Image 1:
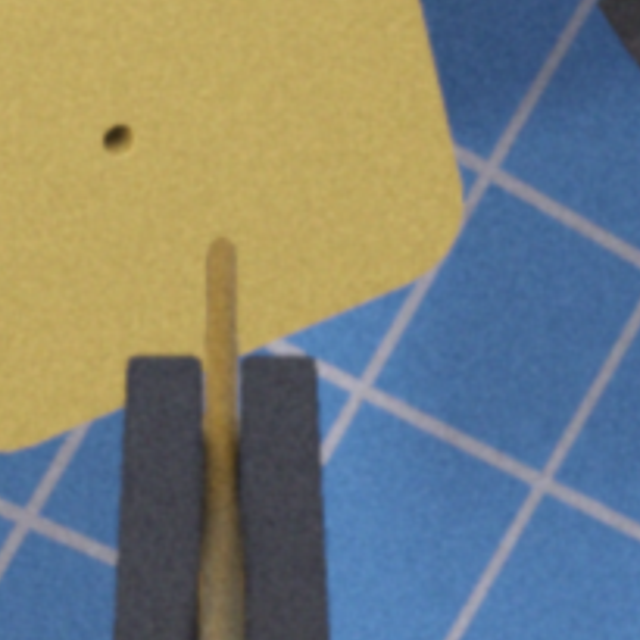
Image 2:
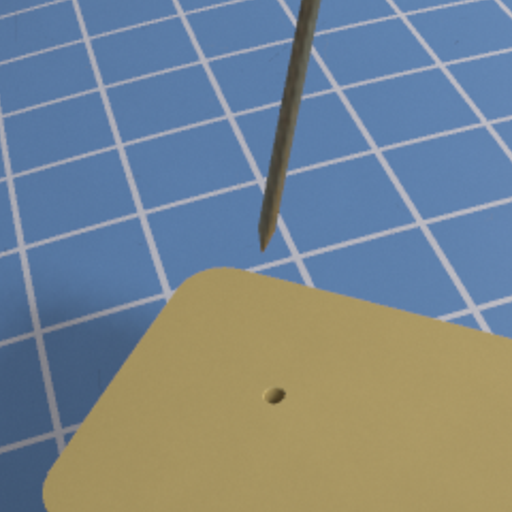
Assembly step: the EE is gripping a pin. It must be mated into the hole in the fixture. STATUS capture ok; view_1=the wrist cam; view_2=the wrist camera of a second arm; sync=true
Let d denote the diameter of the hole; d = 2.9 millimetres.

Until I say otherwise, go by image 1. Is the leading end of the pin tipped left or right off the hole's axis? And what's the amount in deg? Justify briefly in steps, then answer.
Leading end at [221, 237]
50 mm back along its center line: [221, 532]
If it were straight, that would be at [544, 536]
The difference has a component of 301.6 px left
At about 16.44 px/mm, that's 301.6 / 16.44 = 18.3 mm
Its back end leans asin(18.3 / 50) = 21° that way, so its leading end points right
Answer: right, 21°
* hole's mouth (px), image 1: [119, 140]
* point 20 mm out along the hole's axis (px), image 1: [199, 215]
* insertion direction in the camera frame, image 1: [-0.37, -0.15, 0.92]
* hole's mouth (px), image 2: [274, 395]
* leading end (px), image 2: [262, 252]
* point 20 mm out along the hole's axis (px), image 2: [257, 297]
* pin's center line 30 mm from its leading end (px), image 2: [305, 26]
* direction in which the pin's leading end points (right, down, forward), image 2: [-0.20, 0.82, 0.54]
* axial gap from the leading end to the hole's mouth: 27.7 mm
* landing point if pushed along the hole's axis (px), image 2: [284, 393]
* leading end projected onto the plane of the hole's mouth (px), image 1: [107, 131]

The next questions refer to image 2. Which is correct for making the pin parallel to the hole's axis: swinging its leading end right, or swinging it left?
right

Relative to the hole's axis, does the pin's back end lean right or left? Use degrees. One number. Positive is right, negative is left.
17

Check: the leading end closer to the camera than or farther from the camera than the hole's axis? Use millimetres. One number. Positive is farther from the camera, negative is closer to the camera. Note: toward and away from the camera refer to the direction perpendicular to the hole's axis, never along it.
0.1
